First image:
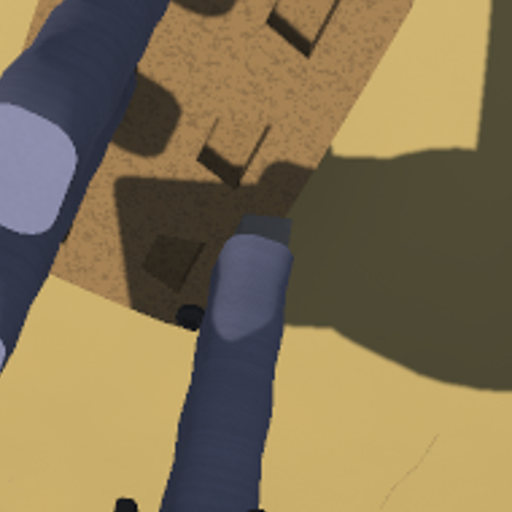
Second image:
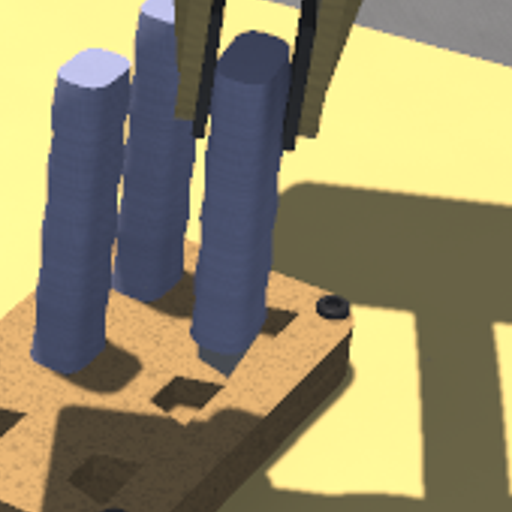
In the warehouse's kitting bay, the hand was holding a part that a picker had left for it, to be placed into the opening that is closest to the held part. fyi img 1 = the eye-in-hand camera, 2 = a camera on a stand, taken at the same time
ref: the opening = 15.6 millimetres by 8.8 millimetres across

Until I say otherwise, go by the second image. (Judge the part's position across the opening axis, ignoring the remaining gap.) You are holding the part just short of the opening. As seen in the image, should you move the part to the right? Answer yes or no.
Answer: No
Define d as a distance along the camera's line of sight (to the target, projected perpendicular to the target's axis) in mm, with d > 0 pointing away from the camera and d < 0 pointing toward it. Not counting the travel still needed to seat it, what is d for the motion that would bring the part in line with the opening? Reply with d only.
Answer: 6.1
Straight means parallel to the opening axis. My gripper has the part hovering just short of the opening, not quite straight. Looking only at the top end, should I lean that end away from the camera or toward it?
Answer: Away from the camera.
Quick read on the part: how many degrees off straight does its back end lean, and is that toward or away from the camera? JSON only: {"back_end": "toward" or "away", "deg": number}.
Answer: {"back_end": "toward", "deg": 9}
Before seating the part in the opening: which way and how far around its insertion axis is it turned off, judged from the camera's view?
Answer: counterclockwise 4°
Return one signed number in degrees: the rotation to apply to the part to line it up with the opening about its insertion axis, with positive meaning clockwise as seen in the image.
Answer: 4
